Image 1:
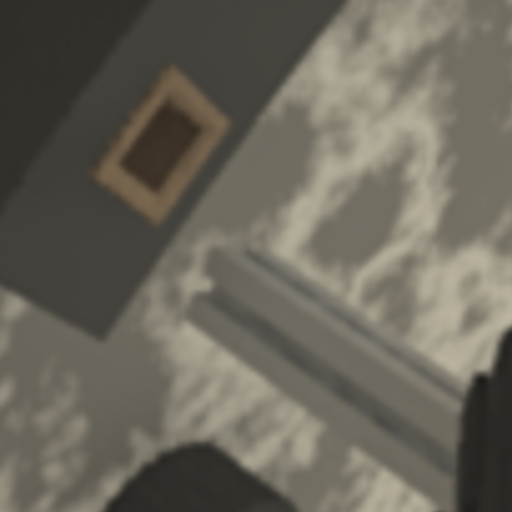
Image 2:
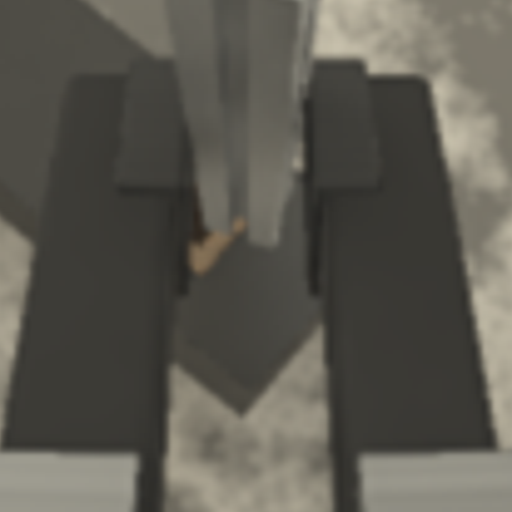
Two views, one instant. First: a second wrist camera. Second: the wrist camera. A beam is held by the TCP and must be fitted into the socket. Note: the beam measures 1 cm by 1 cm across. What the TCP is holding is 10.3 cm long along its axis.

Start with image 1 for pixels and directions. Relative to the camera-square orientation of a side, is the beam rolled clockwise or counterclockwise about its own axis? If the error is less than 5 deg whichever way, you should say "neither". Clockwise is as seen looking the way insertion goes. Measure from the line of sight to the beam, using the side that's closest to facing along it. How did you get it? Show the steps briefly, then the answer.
Across its leading end, its midline runs from x=211, y=318 to x=239, y=246
Square to the camera, that would run from x=201, y=315 to x=248, y=249
So it's rolled about 22° counterclockwise
Answer: Counterclockwise
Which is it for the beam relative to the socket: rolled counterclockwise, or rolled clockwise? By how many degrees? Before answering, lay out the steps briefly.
Across its leading end, its midline runs from x=211, y=318 to x=239, y=246
Matched to the socket, that would run from x=201, y=315 to x=248, y=250
So it's rolled about 23° counterclockwise
Answer: Counterclockwise, 23 deg
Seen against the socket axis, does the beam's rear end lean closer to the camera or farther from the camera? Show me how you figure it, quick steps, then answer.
Leading end at x=224, y=282
30 mm back along its center line: x=399, y=406
If it were straight, that would be at x=407, y=408
The difference has a component of 7.1 px closer to the camera
At about 3.52 px/mm, that's 7.1 / 3.52 = 2.0 mm
Its rear end leans asin(2.0 / 30) = 4° that way, so its leading end points farther from the camera
Answer: Closer
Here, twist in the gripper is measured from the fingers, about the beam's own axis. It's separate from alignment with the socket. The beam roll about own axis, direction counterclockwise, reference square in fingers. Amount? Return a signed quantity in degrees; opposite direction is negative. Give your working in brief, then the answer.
Across its leading end, its midline runs from x=211, y=318 to x=239, y=246
Square in the fingers, that would run from x=219, y=316 to x=230, y=248
So it's rolled about 17° clockwise
Answer: -17
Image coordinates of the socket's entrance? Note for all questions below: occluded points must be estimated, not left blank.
x=166, y=149
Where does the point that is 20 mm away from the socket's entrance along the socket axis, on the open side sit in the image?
x=272, y=216
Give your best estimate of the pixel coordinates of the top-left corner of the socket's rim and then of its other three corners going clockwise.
x=171, y=97, x=209, y=132, x=161, y=199, x=121, y=167
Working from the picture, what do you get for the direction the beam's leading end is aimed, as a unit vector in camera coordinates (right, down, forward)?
[-0.76, -0.51, 0.39]
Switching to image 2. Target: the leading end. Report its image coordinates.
x=249, y=206
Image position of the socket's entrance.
x=195, y=199
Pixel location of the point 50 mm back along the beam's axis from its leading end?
x=249, y=116
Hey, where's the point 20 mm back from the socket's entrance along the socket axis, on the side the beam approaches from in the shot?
x=194, y=165
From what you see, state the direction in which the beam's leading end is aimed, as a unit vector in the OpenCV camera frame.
[0.00, 0.30, 0.95]
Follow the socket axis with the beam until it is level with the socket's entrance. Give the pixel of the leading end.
x=245, y=237
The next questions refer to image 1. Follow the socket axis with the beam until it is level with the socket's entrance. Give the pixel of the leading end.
x=123, y=213
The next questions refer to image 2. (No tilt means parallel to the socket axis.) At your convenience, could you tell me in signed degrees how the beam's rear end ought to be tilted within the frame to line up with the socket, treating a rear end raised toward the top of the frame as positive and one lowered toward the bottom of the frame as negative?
+3°
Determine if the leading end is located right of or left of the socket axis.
Right
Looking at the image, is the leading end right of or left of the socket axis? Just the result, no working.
Right
